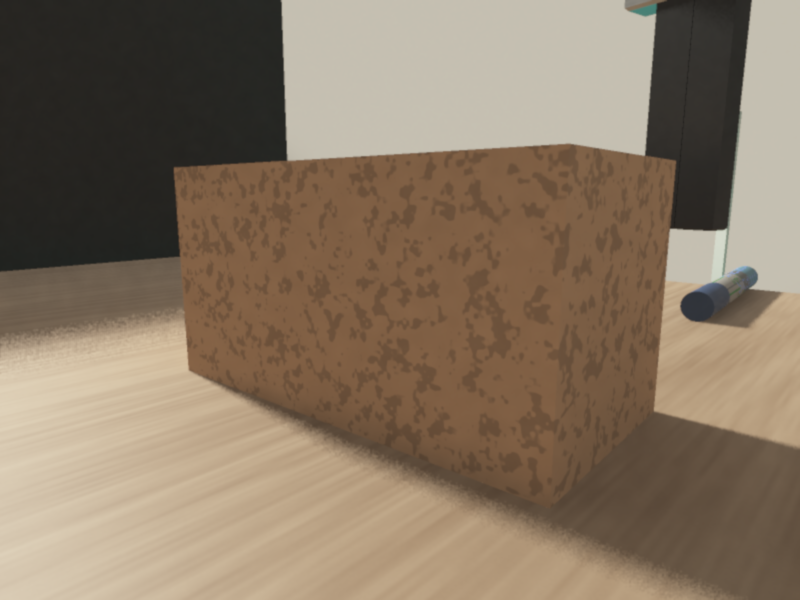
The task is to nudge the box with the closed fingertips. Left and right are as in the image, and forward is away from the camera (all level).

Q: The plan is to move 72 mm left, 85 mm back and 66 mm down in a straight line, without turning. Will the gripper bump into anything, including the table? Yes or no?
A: Yes
